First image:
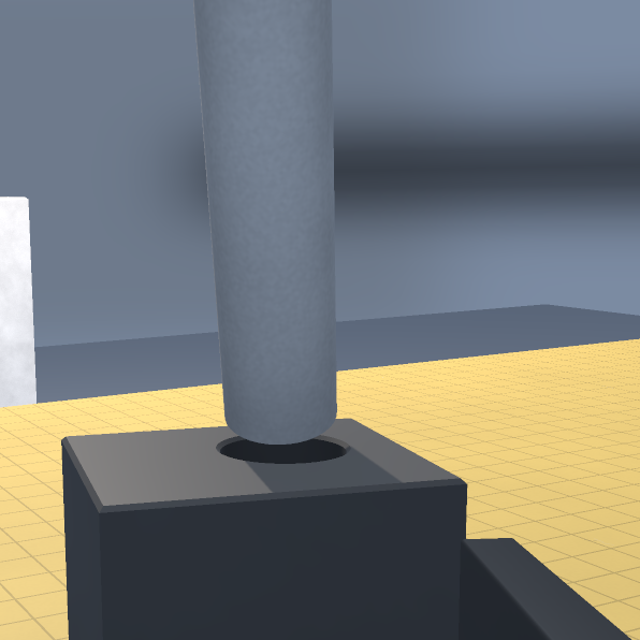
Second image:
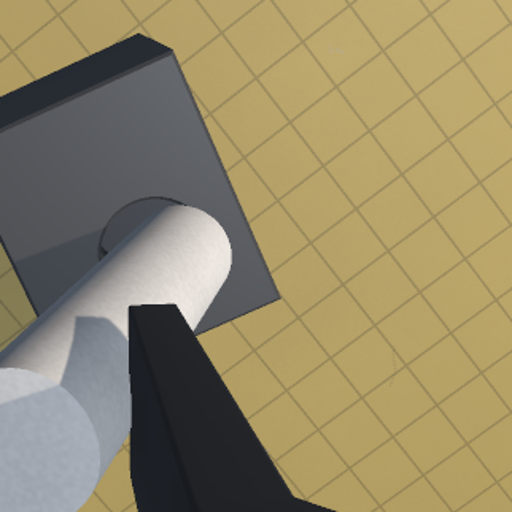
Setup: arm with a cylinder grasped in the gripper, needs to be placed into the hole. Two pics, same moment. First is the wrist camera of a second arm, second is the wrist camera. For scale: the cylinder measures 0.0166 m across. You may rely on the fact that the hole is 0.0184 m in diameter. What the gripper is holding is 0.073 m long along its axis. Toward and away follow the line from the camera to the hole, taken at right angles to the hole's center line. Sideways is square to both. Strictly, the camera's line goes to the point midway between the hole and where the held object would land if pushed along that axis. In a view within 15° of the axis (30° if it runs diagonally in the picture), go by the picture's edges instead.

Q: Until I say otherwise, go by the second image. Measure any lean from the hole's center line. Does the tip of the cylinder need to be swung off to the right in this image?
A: No.
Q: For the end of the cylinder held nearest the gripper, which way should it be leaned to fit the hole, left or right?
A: right
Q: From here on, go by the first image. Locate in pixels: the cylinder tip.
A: [280, 412]
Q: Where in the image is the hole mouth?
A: [282, 447]
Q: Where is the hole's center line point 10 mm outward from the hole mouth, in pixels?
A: [282, 379]
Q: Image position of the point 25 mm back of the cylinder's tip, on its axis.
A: [273, 259]
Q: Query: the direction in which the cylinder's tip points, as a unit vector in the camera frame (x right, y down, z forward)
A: [0.09, 0.85, 0.52]
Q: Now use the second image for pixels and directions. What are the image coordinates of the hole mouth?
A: [154, 251]
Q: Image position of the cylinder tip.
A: [181, 253]
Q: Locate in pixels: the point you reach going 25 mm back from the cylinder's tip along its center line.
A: [143, 299]
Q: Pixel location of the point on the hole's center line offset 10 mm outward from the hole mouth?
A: [162, 268]
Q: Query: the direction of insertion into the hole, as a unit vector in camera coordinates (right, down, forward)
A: [-0.02, -0.18, 0.98]
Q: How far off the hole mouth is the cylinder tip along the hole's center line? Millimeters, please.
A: 4.3 mm
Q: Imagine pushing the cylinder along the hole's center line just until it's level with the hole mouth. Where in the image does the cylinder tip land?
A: [178, 246]
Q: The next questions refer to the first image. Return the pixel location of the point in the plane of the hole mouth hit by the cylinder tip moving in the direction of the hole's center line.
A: [280, 440]
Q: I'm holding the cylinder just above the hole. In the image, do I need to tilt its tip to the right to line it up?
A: No
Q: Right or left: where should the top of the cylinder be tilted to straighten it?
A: right
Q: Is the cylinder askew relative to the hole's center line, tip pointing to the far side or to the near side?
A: Far side
